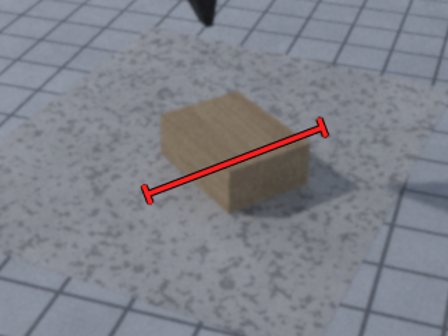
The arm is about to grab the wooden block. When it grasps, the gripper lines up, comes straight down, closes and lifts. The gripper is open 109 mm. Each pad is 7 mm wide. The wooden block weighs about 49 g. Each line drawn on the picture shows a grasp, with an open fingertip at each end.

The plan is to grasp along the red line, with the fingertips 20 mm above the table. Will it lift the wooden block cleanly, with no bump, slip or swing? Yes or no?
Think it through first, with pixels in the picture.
Open fingertips: (147, 194) and (322, 127)
Way in: clear.
The fingers overlap it by 5 mm from their tips.
Width at the pads: 50 mm
Once gripped, the pads press on it about 5° from head-on.
Weight: about 49 g
Center of mass: (233, 148), 20 mm horizontally from the middle of where it's gripped
The pads can hold that.
Answer: Yes
